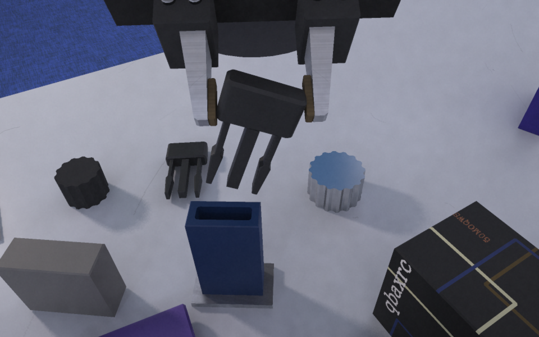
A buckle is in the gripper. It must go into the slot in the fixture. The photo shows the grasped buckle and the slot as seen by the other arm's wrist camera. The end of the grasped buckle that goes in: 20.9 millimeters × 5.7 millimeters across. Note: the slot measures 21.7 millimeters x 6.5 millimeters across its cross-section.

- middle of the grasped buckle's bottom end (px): (232, 183)
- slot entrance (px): (223, 213)
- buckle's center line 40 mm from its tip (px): (265, 91)
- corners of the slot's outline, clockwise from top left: (197, 206), (252, 207), (251, 220), (194, 219)
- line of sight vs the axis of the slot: 40°
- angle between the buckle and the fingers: 65°
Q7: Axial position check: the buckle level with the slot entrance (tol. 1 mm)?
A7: no
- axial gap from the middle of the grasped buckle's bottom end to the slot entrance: 16.1 mm
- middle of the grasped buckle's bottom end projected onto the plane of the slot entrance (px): (235, 212)
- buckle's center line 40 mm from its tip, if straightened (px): (221, 88)
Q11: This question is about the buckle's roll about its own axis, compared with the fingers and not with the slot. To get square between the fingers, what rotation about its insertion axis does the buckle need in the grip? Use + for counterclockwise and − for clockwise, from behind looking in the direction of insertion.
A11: 4°
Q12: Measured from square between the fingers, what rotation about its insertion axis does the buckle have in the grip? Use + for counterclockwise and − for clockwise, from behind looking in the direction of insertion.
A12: -4°
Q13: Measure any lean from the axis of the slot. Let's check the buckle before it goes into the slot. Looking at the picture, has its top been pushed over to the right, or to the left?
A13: Right
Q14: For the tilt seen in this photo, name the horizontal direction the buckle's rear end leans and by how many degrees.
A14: Right, 19°
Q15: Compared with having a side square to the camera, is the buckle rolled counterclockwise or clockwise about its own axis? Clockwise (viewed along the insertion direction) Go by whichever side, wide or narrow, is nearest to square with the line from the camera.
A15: counterclockwise
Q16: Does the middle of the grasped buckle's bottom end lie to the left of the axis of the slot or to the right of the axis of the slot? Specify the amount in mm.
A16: right, 4.7 mm
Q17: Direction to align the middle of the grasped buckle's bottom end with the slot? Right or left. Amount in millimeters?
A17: left, 4.7 mm
